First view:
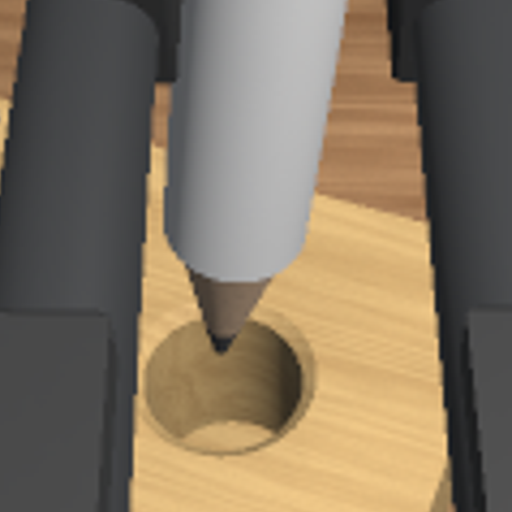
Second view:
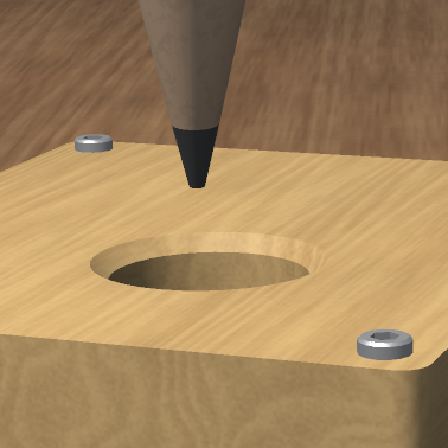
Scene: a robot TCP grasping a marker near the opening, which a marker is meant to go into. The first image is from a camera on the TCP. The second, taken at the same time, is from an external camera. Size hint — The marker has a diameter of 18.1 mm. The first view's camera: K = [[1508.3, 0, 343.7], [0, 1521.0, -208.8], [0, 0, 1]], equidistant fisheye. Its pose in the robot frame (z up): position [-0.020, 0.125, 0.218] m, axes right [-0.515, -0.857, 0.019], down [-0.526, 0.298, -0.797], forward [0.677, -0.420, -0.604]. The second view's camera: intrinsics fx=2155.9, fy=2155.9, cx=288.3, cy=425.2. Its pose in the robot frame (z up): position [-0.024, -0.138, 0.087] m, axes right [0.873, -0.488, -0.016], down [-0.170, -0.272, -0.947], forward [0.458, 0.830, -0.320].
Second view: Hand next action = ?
Swing the marker's tail end 6.0° away from the viewer, pivoting on its bottom. Then slide it straight in.
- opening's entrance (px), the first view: [222, 374]
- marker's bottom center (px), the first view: [220, 349]
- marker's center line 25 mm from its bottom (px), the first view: [232, 245]
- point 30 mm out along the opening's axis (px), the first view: [212, 255]
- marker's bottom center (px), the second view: [197, 186]
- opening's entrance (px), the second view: [208, 259]
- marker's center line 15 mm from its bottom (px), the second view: [193, 57]
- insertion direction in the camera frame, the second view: [0.02, 0.95, 0.32]
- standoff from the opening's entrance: 8.7 mm
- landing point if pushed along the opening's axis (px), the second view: [199, 260]
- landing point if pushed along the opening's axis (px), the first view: [222, 380]
